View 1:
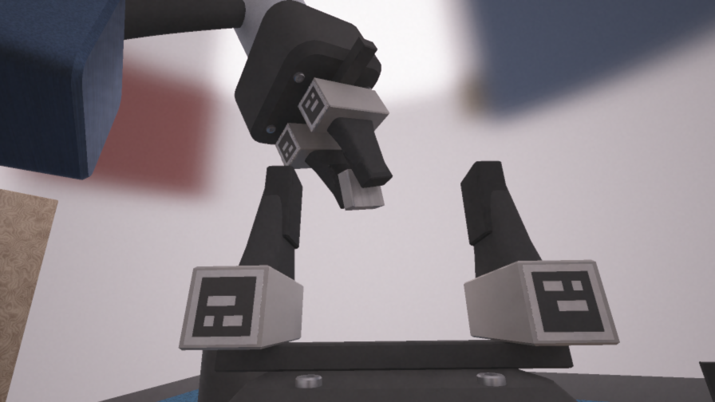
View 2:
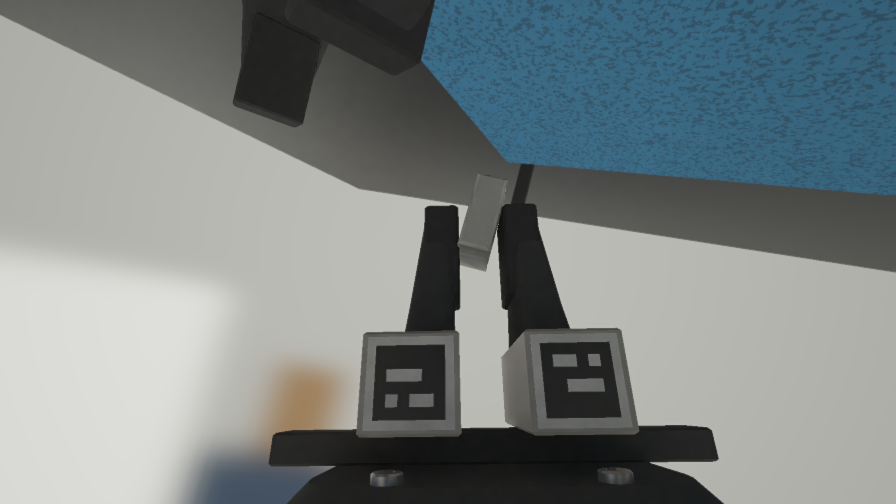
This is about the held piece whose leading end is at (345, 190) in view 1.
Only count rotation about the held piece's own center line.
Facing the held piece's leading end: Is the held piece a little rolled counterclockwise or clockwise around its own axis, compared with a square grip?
Clockwise
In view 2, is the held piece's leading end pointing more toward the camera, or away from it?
Toward
